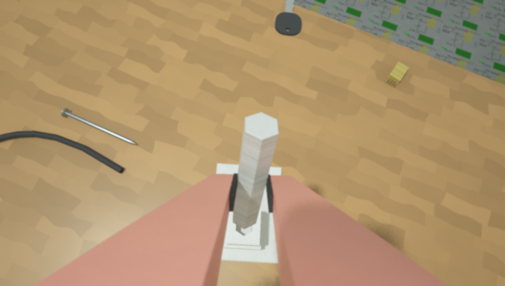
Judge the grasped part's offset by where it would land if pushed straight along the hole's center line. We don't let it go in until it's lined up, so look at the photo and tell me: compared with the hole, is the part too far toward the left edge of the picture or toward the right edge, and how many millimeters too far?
Toward the left edge, 2 mm
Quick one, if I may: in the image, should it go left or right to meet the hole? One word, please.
right
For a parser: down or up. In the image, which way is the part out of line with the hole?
down
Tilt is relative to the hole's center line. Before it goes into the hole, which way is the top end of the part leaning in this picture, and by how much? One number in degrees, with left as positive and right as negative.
-3.4°
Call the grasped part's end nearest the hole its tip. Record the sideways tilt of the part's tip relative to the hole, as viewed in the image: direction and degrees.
Left, 3.4°
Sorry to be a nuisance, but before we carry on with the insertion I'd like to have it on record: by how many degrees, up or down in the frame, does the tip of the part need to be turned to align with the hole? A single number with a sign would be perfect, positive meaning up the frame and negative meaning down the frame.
+21.1°
